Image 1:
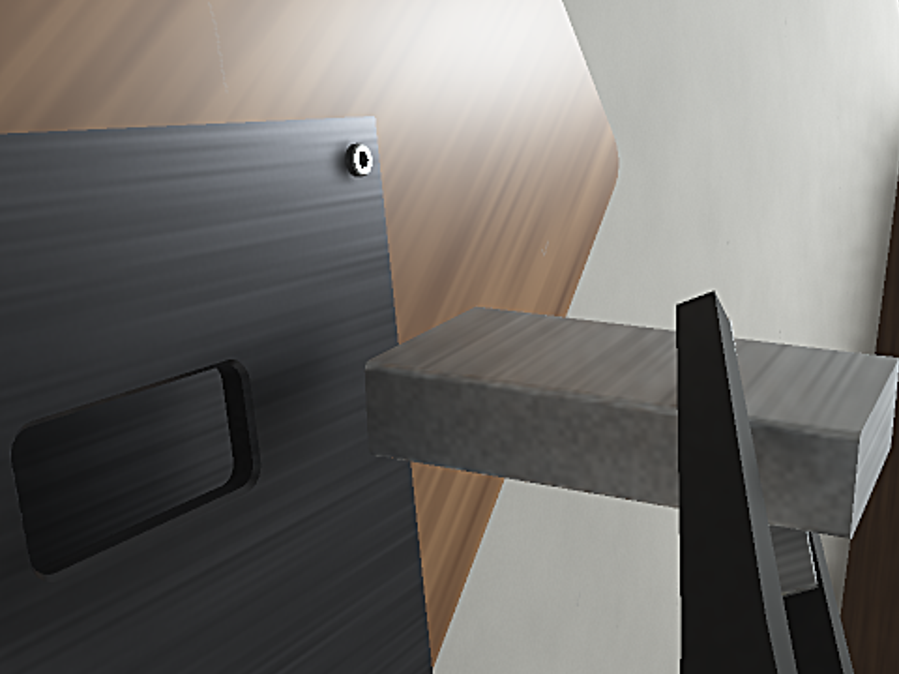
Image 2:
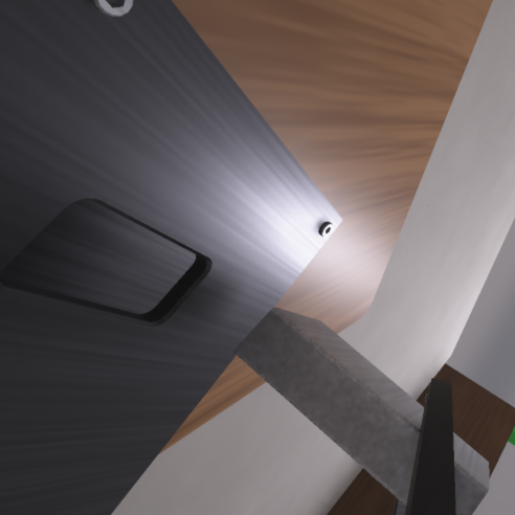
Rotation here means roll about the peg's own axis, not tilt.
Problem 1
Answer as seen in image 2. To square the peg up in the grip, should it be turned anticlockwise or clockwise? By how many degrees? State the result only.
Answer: anticlockwise, 28.4 degrees
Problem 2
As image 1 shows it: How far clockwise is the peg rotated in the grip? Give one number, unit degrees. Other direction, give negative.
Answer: 28.4
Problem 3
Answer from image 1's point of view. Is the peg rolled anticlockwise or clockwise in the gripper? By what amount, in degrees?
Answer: clockwise, 28.4 degrees
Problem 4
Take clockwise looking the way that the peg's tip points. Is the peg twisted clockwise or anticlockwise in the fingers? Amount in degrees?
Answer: clockwise, 28.4 degrees
